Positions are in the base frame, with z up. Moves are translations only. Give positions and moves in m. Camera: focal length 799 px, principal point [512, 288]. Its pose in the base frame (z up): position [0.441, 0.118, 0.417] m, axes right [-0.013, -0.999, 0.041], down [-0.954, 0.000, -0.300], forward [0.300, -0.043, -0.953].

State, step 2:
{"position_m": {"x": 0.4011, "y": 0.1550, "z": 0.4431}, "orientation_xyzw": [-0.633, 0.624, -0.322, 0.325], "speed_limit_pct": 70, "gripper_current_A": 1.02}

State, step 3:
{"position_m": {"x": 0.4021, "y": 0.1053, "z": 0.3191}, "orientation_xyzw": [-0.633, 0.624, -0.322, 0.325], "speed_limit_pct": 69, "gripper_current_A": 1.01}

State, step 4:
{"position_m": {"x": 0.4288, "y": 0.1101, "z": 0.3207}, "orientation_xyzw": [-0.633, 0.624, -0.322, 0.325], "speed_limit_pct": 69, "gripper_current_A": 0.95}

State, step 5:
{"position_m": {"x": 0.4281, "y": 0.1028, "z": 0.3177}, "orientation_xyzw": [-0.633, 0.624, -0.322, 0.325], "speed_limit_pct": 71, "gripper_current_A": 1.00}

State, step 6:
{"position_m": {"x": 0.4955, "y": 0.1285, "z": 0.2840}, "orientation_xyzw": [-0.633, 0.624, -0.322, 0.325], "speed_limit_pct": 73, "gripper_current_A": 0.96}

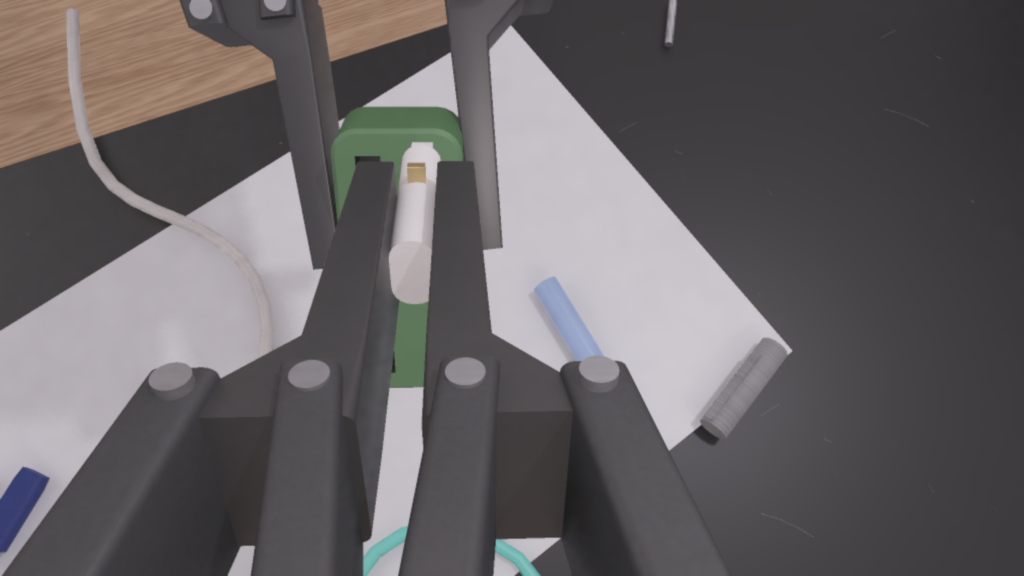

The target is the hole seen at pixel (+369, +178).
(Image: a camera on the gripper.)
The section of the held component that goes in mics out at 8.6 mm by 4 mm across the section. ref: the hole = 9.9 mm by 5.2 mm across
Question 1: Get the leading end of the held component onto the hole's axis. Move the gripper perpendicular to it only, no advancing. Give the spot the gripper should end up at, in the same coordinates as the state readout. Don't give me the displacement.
{"x": 0.4911, "y": 0.1402, "z": 0.2794}
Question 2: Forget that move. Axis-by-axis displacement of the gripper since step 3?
{"x": 0.0934, "y": 0.0232, "z": -0.0351}
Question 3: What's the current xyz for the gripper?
{"x": 0.4955, "y": 0.1285, "z": 0.2840}
